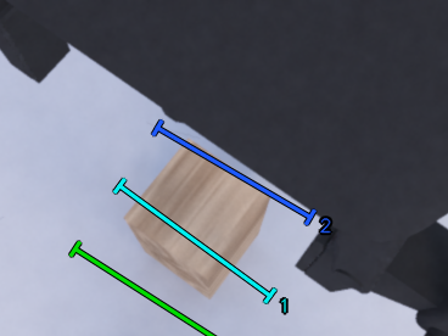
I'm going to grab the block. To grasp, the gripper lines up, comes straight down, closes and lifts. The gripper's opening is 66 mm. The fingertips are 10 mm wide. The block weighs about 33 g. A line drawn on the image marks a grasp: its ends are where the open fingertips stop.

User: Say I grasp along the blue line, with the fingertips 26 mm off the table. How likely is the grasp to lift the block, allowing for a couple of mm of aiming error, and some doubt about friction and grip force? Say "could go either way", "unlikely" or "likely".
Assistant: unlikely
